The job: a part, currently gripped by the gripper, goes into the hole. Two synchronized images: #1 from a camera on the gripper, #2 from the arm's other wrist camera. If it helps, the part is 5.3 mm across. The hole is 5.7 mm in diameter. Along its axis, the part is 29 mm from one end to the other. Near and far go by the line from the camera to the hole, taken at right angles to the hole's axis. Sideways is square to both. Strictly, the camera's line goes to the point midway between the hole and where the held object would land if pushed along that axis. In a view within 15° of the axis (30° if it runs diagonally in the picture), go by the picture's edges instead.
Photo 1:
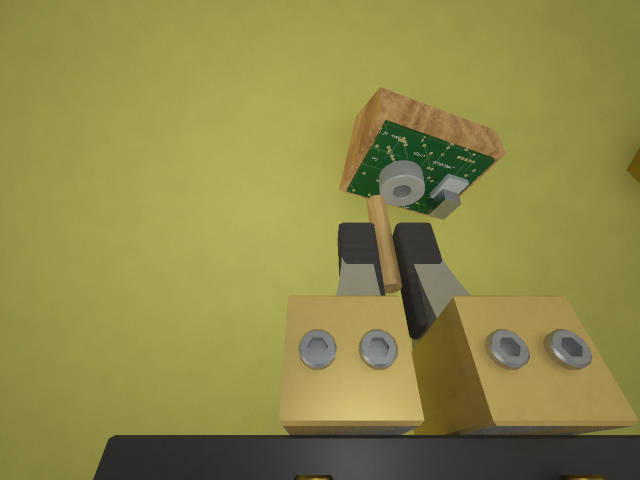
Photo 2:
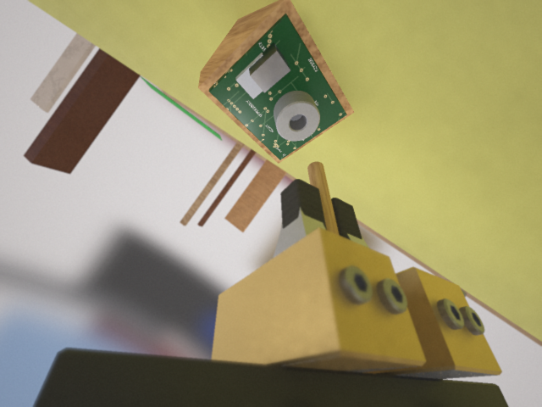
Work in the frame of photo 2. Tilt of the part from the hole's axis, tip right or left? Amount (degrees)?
Right, 6°
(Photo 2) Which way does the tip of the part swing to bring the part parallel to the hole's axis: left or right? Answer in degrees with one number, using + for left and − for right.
6
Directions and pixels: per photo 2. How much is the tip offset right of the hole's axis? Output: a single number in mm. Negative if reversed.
0.6
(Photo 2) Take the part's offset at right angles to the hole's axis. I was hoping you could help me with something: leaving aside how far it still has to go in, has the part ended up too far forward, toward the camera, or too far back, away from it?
back
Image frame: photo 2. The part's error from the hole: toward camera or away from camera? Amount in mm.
Away from camera, 11.5 mm.
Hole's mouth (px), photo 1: [402, 192]
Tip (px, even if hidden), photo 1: [375, 200]
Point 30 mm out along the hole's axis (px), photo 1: [411, 273]
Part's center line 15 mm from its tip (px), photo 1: [382, 241]
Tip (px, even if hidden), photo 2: [315, 166]
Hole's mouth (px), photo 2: [298, 123]
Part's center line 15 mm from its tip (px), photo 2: [322, 201]
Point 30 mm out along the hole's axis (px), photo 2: [321, 190]
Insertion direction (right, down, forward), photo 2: [-0.10, -0.77, 0.63]
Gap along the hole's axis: 9.9 mm
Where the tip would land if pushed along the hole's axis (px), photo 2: [308, 148]
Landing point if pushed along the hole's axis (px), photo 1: [374, 177]
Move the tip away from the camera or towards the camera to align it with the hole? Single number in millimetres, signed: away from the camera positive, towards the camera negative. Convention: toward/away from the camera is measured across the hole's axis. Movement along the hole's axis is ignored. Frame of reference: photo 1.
8.1
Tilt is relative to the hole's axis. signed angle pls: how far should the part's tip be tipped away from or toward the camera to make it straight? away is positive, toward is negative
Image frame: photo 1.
-3°
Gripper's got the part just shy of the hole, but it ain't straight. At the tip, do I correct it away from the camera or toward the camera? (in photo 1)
Toward
